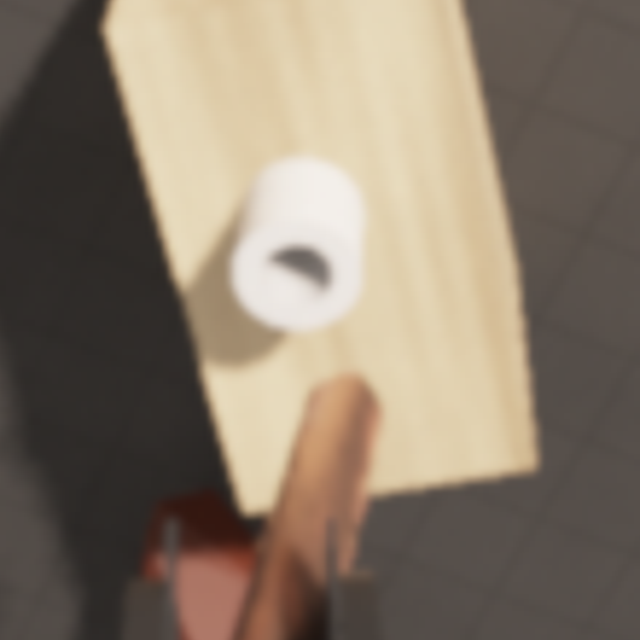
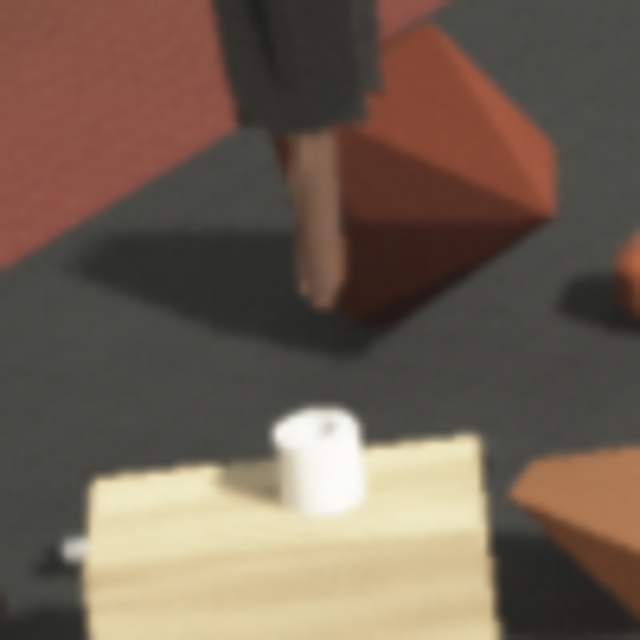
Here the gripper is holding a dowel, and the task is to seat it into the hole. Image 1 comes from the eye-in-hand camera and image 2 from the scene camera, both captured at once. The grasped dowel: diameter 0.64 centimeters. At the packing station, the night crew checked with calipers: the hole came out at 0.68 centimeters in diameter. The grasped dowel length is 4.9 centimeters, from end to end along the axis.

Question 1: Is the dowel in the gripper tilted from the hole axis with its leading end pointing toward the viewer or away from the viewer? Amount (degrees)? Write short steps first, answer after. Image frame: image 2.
If it were straight, the dowel would be seen about 66° from end-on
It's seen about 75° from end-on
Its tail end leans 75 - 66 = 9° away from the viewer, so its leading end points toward the viewer
Final answer: 9° toward
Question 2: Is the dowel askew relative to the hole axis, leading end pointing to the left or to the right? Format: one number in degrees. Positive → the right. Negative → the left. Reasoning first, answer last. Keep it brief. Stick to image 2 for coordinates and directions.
Leading end at [322, 304]
20 mm back along its center line: [314, 167]
If it were straight, that would be at [307, 174]
The difference has a component of 7.1 px to the right
At about 7.16 px/mm, that's 7.1 / 7.16 = 1.0 mm
Its tail end leans asin(1.0 / 20) = 3° that way, so its leading end points to the left
Final answer: -3
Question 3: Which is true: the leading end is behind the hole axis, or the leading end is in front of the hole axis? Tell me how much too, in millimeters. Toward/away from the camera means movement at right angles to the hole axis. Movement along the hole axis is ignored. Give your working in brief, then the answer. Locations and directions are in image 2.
Image 2: leading end at [322, 304], hole at [315, 429]
Image 1: leading end at [352, 382], hole at [297, 274]
Let g be the gap along the axis, d the offset away from image 2's camera, and s the offset to the right in image 2
s ≈ 2.9 mm
In image 2 it looks 17.2 mm out along the axis: 0.91 g + 0.43 d = 17.2
In image 1 it looks 4.9 mm across the axis (right is positive): -0.95 d - 0.32 s = 4.9
Solving: g = 21.8 mm, d = -6.1 mm
Final answer: 6.1 mm in front
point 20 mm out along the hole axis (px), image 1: [288, 412]
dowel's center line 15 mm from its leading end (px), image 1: [318, 504]
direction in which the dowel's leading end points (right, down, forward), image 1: [0.19, -0.36, 0.91]
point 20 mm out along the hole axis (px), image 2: [300, 302]
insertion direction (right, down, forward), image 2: [0.06, 0.96, 0.27]
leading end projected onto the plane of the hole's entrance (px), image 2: [337, 445]
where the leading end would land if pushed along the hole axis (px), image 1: [355, 233]
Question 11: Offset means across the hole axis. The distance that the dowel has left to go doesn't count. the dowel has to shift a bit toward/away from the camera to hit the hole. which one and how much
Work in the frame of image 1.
away, 4.6 mm
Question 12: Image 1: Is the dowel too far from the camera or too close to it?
Too close to the camera, by 4.6 mm.
